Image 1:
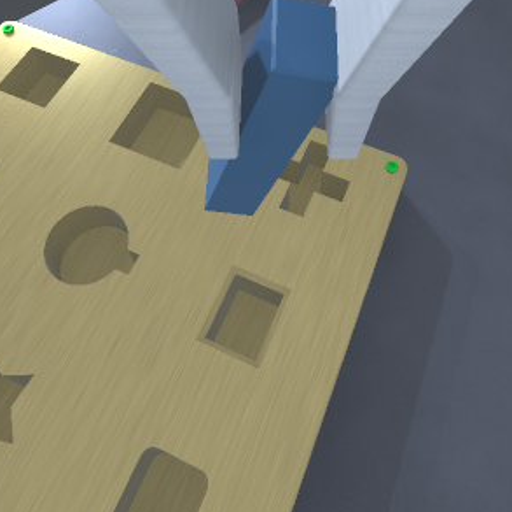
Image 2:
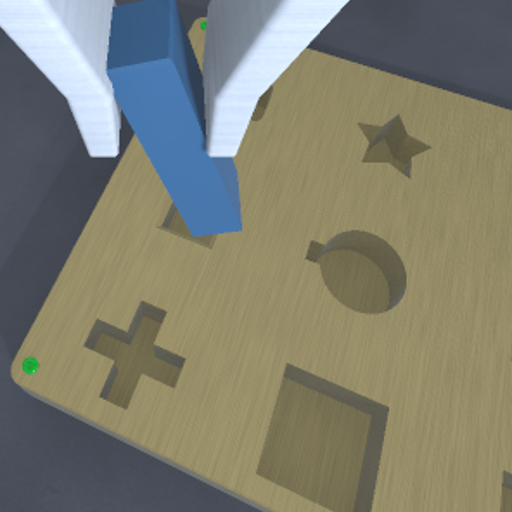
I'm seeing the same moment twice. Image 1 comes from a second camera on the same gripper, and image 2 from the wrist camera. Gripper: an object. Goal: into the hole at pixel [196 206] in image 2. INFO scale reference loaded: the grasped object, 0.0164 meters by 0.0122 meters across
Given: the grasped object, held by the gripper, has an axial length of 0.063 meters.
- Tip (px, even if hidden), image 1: (230, 183)
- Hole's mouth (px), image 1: (245, 314)
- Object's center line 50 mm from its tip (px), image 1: (285, 77)
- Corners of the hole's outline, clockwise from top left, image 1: (235, 271), (284, 292), (255, 360), (204, 336)
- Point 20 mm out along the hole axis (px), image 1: (241, 292)
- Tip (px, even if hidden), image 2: (216, 204)
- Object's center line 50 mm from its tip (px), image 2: (160, 79)
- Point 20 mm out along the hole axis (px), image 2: (199, 178)
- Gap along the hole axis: 43.9 mm
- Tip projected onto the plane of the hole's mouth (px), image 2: (205, 265)
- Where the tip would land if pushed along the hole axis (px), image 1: (240, 248)

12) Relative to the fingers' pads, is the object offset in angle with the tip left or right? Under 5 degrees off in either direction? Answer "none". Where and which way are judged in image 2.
Right

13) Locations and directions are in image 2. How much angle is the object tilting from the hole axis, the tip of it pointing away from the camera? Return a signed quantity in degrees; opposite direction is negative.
-1

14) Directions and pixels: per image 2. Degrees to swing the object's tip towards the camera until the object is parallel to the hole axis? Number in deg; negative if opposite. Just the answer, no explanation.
-1

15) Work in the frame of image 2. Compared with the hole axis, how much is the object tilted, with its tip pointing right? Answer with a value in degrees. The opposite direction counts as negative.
17

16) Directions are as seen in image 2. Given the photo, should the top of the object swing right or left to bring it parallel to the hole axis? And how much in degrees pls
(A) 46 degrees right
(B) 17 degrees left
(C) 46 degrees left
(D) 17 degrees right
D

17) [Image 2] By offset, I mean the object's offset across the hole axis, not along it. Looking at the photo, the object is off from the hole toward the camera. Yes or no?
Yes

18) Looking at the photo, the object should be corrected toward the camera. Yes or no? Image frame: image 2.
No

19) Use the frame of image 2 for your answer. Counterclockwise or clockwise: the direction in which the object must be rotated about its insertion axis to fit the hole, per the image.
clockwise

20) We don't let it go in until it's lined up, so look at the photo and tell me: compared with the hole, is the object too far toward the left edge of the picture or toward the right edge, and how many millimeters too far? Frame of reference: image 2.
Toward the right edge, 5.6 mm

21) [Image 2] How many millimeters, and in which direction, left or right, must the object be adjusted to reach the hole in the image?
5.6 mm, left
